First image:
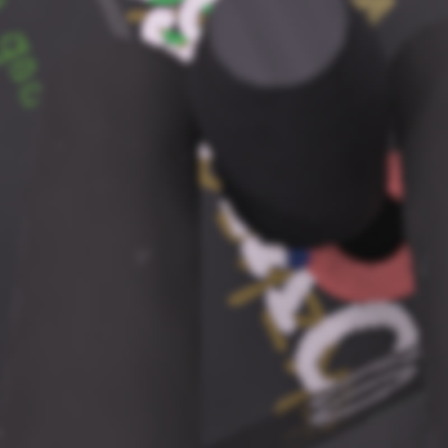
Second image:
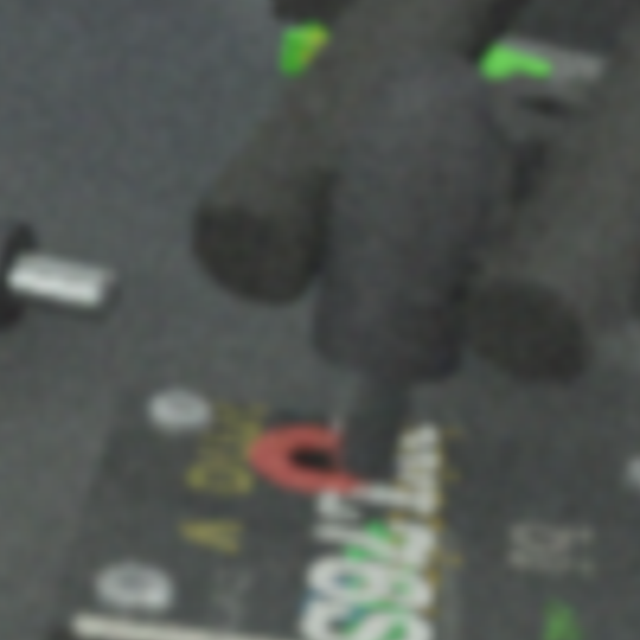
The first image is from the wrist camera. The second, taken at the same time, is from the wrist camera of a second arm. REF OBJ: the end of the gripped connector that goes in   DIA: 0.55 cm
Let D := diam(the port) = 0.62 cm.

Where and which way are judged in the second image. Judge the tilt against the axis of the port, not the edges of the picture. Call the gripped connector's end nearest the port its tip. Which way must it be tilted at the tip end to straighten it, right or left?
right

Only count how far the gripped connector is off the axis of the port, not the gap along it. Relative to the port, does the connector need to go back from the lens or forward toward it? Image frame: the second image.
Back from the lens, 2.3 mm.

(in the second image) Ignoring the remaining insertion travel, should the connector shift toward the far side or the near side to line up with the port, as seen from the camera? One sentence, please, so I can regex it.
It should shift toward the far side.

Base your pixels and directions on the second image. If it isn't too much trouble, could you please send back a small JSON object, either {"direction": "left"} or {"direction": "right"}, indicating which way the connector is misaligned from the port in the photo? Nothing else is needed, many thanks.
{"direction": "right"}

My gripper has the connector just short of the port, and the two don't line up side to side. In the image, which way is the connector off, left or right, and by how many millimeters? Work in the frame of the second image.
Right, 3.5 mm

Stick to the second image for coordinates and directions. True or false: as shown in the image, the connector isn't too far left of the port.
True
